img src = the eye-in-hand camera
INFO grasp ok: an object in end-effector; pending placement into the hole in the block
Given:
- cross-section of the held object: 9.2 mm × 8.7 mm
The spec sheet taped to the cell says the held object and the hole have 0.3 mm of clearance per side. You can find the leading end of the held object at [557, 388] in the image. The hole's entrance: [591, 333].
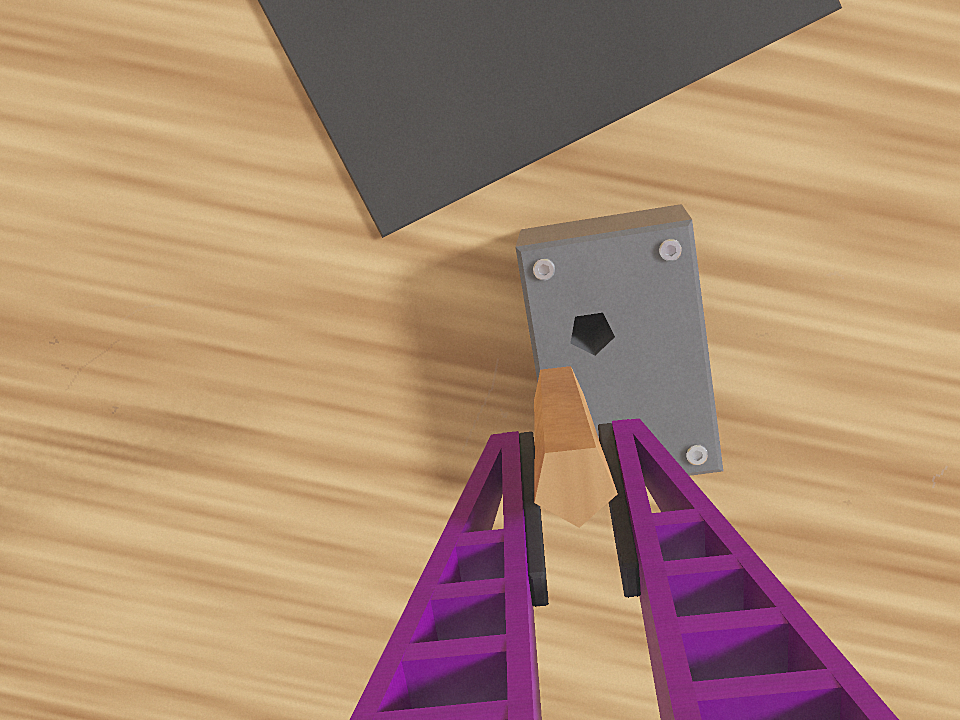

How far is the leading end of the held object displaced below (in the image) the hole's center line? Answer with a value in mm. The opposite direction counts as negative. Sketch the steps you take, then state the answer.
Tip at [557, 388], hole at [591, 333]
Gap along the axis ≈ 40.2 mm
Pushed straight in, it lands at [560, 336]
Its miss has a component of 4.2 px toward the bottom of the picture
Scale that way ≈ 4.43 px/mm
Offset = 4.2 / 4.43 = 0.9 mm
Answer: 0.9

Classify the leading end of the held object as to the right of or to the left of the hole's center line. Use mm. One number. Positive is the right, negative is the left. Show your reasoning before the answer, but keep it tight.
Tip at [557, 388], hole at [591, 333]
Gap along the axis ≈ 40.2 mm
Pushed straight in, it lands at [560, 336]
Its miss has a component of 30.9 px to the left
Scale that way ≈ 4.57 px/mm
Offset = 30.9 / 4.57 = 6.8 mm
Answer: -6.8

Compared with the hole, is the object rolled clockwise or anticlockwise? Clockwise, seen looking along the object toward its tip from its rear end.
clockwise

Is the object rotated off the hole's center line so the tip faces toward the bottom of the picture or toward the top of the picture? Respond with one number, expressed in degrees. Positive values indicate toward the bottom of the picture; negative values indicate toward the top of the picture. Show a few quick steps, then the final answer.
Tip at [557, 388]
50 mm back along its center line: [565, 432]
If it were straight, that would be at [552, 487]
The difference has a component of 54.3 px toward the top of the picture
At about 6.61 px/mm, that's 54.3 / 6.61 = 8.2 mm
Its rear end leans asin(8.2 / 50) = 9° that way, so its tip points toward the bottom of the picture
Answer: 9
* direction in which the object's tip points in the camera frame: [0.04, -0.10, 0.99]
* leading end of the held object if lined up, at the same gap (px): [594, 384]
